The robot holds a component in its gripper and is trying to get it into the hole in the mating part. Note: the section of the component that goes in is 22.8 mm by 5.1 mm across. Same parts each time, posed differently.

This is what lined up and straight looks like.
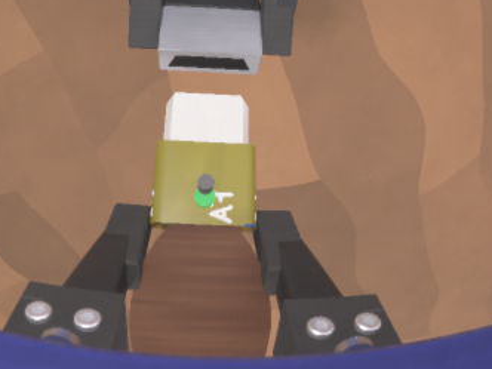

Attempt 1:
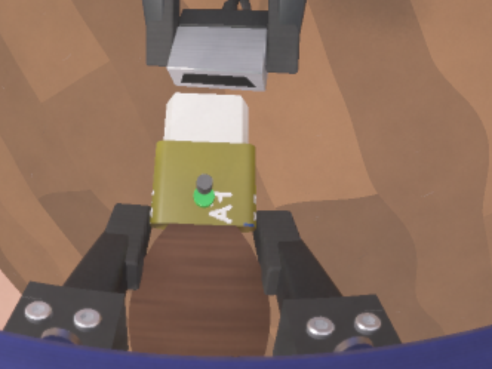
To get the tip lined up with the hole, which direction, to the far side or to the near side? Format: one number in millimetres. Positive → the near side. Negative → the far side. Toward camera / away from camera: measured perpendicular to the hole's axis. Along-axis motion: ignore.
-8.3

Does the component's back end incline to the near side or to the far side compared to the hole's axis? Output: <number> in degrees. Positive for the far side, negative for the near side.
-2

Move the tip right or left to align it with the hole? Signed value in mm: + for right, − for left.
1.3
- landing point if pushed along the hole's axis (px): x=214, y=65
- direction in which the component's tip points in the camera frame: [0.03, -0.87, 0.49]

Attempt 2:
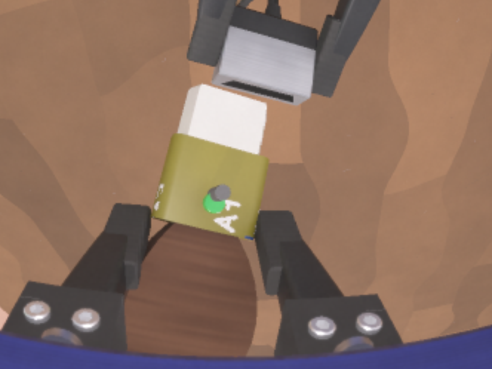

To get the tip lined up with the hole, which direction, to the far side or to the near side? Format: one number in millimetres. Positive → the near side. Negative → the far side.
-15.5

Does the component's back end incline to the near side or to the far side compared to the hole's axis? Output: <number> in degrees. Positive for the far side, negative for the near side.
-4

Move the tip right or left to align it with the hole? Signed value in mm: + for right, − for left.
7.7
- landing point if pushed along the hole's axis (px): x=237, y=68
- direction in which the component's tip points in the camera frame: [0.22, -0.90, 0.38]
